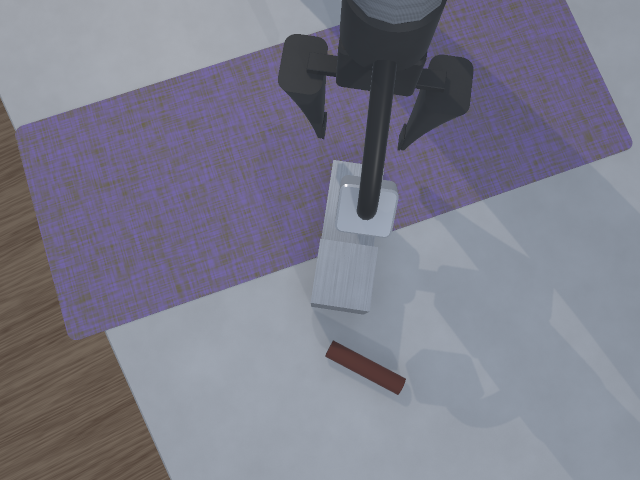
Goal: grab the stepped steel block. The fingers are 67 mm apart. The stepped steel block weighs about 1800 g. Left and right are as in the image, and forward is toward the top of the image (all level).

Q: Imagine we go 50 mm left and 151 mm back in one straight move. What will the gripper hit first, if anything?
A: The stepped steel block
